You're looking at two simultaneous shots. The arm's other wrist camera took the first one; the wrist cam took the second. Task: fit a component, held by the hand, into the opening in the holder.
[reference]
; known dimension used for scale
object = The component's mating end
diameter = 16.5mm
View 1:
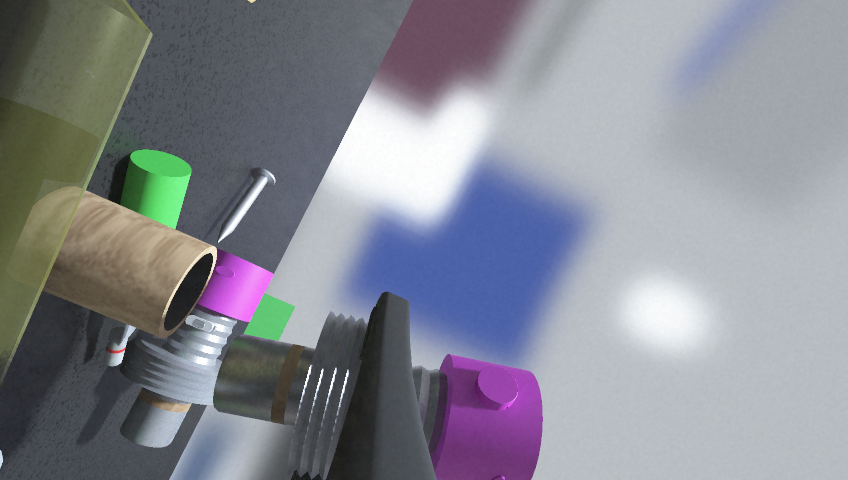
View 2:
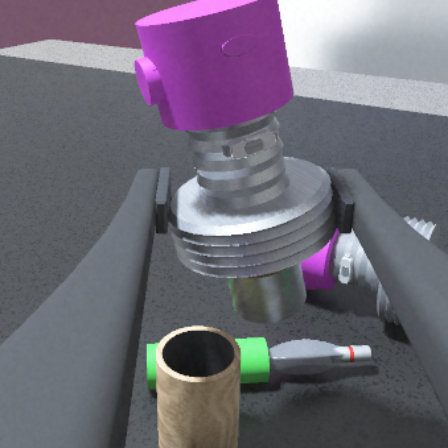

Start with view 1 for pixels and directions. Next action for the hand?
Swing the component's back end 10 degrees toward the bottom of the picture and 8 degrees to the far side, pivoting on its tip. Move the component 11.5 mm toward the top of the picture and 11.5 mm to the near side. Then slide it straight in.
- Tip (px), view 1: [229, 371]
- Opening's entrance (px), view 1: [190, 291]
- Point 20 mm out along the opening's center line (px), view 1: [284, 330]
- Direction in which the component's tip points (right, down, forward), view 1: [-0.97, -0.22, -0.07]
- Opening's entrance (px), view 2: [198, 352]
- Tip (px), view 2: [270, 301]
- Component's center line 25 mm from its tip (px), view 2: [248, 203]
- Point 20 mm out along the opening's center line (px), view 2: [198, 278]
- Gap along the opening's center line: 12.7 mm
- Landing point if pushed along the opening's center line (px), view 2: [267, 347]
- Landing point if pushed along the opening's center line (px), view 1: [172, 348]
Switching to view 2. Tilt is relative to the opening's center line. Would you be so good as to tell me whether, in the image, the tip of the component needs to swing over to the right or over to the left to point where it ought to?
It needs to swing 13° over to the left.
